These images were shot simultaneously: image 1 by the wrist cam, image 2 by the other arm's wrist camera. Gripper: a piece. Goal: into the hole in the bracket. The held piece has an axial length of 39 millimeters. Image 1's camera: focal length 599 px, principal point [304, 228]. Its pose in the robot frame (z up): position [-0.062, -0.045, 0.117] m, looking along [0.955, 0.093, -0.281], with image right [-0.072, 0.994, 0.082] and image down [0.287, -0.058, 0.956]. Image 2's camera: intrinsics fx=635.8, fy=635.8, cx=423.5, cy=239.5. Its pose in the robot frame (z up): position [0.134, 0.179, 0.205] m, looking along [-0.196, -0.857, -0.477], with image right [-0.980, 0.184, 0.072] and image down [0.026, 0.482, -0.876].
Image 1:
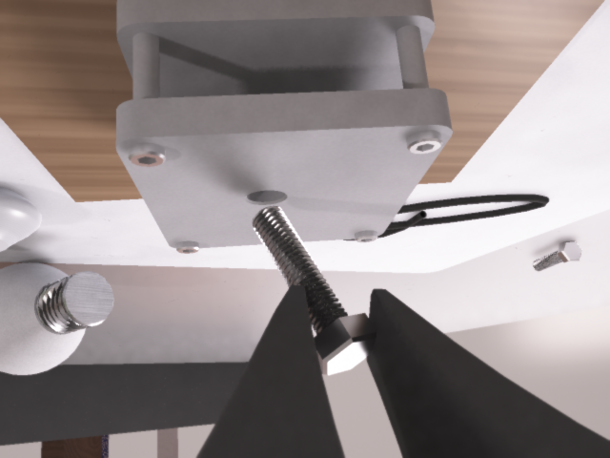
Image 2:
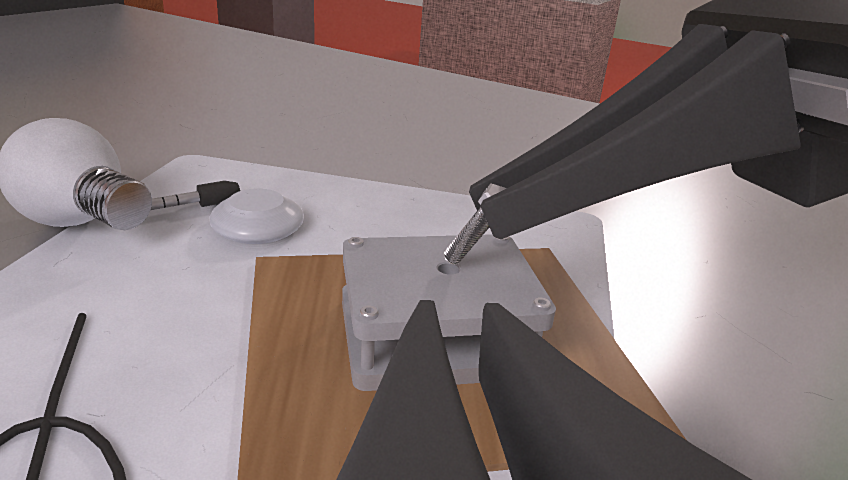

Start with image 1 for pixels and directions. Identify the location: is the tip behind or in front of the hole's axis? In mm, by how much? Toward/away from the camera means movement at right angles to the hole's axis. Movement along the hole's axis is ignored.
in front, 0.6 mm

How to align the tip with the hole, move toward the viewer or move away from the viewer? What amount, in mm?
away, 0.6 mm
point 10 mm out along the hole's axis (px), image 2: [451, 247]

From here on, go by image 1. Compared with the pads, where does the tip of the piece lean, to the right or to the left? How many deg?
left, 28 deg

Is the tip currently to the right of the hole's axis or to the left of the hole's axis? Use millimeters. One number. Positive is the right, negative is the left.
-0.2

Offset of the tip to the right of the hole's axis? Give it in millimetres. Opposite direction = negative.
-0.2

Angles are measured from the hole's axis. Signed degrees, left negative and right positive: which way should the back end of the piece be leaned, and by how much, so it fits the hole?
-22°

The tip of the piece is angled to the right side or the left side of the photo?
It is angled to the left side.
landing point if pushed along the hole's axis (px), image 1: [265, 197]
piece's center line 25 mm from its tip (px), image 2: [482, 220]
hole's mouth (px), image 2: [448, 268]
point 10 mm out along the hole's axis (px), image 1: [268, 238]
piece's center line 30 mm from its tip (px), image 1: [328, 318]
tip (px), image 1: [266, 216]
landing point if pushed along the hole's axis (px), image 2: [450, 267]
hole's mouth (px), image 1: [266, 197]
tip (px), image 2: [451, 257]

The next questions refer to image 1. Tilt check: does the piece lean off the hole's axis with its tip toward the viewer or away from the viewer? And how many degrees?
away, 20 deg

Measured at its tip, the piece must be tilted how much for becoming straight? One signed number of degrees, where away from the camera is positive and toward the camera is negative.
-20°

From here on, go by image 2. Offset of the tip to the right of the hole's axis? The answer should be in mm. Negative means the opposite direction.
0.6
